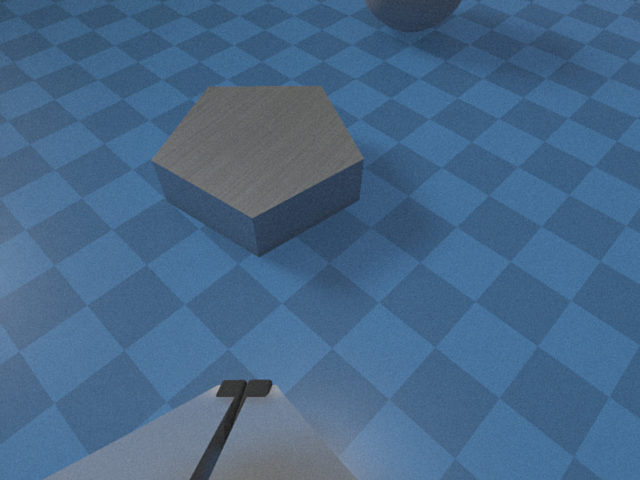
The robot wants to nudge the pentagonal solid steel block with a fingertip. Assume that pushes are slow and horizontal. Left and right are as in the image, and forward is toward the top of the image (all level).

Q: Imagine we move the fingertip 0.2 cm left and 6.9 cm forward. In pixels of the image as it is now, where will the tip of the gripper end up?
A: [260, 215]

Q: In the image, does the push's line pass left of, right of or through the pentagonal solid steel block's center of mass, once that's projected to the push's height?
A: Through it

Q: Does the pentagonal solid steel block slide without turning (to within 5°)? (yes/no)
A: yes

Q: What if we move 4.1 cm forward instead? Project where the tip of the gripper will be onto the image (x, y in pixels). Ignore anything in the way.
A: [258, 274]
